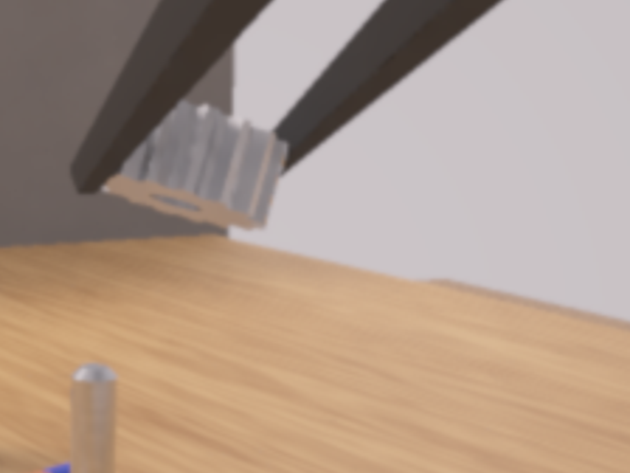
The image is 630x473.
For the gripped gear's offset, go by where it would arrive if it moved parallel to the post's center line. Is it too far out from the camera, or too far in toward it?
Too far in toward the camera, 16.6 mm.

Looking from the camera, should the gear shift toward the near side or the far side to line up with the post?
Far side

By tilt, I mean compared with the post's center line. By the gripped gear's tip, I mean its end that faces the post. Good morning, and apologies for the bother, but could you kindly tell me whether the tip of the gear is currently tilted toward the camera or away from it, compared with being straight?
Toward

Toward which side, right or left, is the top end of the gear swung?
right

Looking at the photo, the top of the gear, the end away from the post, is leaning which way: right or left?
right

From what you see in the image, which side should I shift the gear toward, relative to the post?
The left

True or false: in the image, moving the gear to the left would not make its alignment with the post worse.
True

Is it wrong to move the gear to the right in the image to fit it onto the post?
Yes
